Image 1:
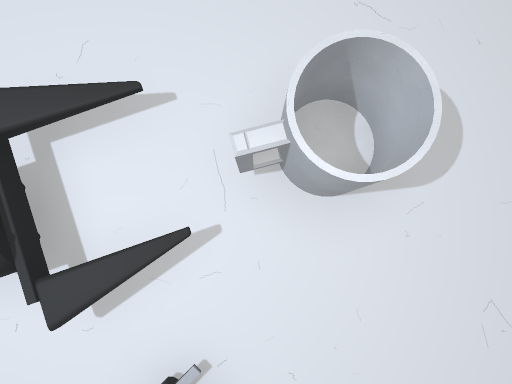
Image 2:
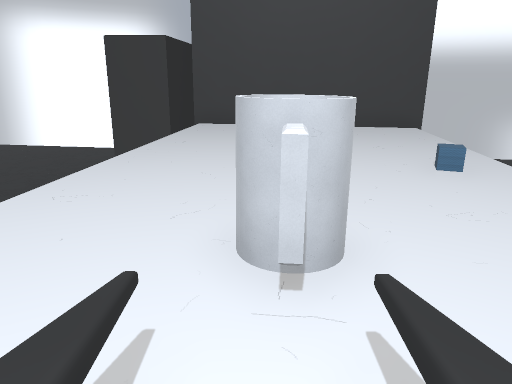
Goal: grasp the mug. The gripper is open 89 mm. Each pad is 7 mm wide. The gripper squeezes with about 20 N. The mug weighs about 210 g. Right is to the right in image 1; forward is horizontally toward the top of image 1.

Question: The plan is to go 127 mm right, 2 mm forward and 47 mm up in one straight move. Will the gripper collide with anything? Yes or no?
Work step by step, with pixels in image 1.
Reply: Path of the gripper's tip: (165, 157) to (402, 137)
Height above the table: 34 mm to 81 mm
After 109 mm, a finger hits the mug at (317, 61).
Answer: Yes
